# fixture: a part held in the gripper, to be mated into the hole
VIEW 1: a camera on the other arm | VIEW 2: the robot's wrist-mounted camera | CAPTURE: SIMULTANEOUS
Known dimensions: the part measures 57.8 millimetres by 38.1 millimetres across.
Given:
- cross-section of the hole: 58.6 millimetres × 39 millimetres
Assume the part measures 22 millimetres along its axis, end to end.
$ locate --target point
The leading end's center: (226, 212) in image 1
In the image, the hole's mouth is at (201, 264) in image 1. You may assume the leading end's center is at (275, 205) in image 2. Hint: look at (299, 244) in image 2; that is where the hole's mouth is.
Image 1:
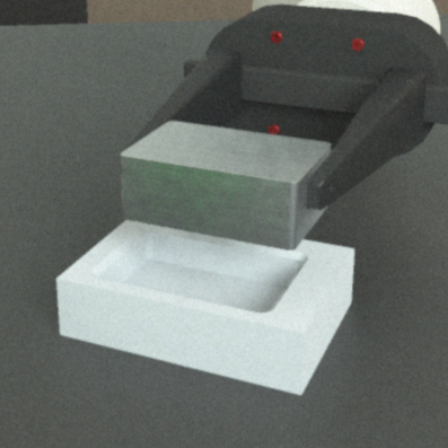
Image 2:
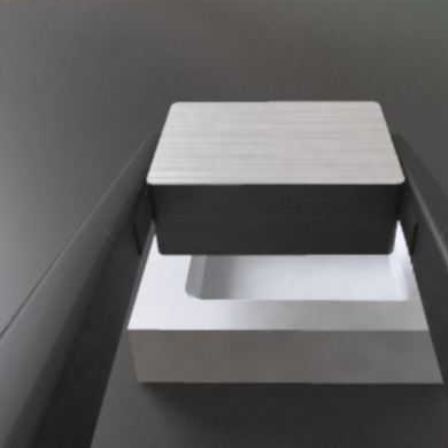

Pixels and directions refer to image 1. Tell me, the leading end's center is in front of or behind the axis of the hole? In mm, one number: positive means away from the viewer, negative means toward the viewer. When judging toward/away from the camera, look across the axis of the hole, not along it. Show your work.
Image 1: leading end at (226, 212), hole at (201, 264)
Image 2: leading end at (275, 205), hole at (299, 244)
Let g be the gap along the axis, d the offset away from image 1's camera, and s the offset to the right in image 1
s ≈ 8.2 mm
In image 1 it looks 16.9 mm out along the axis: 0.88 g + 0.47 d - 0.01 s = 16.9
In image 2 it looks 10.1 mm out along the axis: 0.74 g - 0.6 d - 0.29 s = 10.1
Solving: g = 18.3 mm, d = 1.8 mm
=> 1.8

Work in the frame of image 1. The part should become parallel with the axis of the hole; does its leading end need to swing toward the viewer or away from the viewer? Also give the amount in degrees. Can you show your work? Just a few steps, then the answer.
Leading end at (226, 212)
20 mm back along its center line: (227, 154)
If it were straight, that would be at (226, 154)
The difference has a component of 0.3 px away from the viewer
At about 1.12 px/mm, that's 0.3 / 1.12 = 0.3 mm
Its tail end leans asin(0.3 / 20) = 1° that way, so its leading end points toward the viewer
=> 1° away

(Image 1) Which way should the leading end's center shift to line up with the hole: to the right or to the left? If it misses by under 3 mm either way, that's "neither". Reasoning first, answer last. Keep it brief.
Leading end at (226, 212), hole at (201, 264)
Gap along the axis ≈ 18.2 mm
Pushed straight in, it lands at (225, 262)
Its miss has a component of 24.7 px to the right
Scale that way ≈ 3.03 px/mm
Offset = 24.7 / 3.03 = 8.2 mm
=> Left
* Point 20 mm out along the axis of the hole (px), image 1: (200, 209)
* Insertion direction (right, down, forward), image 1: [0.01, 0.94, 0.35]
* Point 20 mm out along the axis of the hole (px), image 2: (300, 190)
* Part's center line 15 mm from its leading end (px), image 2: (275, 160)
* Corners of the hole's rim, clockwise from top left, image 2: (207, 203), (387, 204), (411, 295), (191, 294)
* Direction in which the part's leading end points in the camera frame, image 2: [0.00, 0.85, 0.53]
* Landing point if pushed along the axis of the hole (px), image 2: (275, 255)

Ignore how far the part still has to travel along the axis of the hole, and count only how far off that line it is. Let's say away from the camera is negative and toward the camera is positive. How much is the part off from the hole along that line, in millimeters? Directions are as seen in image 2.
+4.9 mm

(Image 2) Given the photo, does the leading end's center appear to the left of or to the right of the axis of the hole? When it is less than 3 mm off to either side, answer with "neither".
Left

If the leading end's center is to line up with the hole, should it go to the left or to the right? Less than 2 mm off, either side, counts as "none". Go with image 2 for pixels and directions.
Right
